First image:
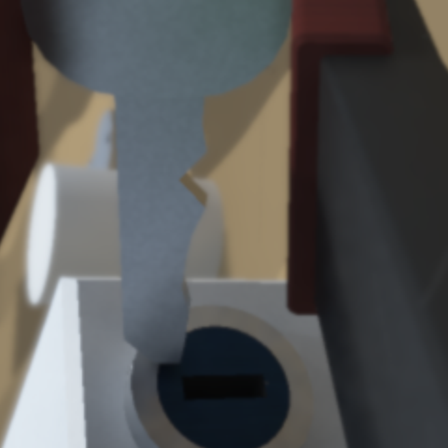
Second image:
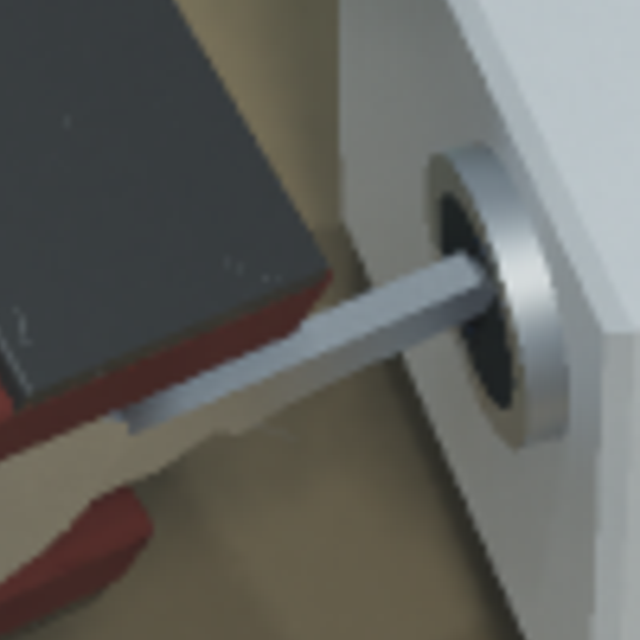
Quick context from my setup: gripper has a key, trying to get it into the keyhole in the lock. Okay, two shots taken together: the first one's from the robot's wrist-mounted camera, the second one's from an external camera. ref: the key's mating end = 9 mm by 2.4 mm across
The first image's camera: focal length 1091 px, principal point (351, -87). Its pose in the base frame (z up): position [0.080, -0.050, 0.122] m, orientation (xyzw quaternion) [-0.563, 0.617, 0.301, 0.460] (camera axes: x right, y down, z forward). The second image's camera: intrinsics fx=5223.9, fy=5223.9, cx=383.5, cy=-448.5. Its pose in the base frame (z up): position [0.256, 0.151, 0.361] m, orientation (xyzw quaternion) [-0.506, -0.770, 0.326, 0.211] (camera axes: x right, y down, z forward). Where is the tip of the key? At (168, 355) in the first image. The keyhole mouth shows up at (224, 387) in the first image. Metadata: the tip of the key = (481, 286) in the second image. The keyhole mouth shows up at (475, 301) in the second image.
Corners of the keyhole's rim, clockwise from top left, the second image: (468, 242), (483, 273), (481, 359), (467, 328)
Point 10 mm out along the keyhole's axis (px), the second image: (333, 341)
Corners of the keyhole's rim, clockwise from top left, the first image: (181, 376), (262, 374), (267, 397), (184, 400)
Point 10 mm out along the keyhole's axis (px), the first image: (252, 331)
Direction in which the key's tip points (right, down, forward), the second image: [0.77, -0.25, 0.59]
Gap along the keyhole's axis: 0.8 mm
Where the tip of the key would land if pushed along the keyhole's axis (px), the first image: (166, 359)
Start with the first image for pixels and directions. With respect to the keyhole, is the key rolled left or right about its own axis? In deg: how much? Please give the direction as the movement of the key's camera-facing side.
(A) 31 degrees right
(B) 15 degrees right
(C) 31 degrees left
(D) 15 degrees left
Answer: D
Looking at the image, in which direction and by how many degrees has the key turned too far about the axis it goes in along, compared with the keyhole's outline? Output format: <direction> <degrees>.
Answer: clockwise 15
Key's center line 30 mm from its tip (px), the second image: (115, 446)
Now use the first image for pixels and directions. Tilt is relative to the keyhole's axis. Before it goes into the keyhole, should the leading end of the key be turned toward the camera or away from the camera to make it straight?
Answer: away
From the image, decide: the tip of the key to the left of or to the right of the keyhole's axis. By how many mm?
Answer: Left, 6.9 mm
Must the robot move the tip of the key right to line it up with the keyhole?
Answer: Yes
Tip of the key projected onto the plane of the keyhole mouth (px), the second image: (493, 283)
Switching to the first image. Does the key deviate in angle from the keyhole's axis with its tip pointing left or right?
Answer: Right
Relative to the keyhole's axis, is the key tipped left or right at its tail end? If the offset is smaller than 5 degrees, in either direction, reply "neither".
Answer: Left
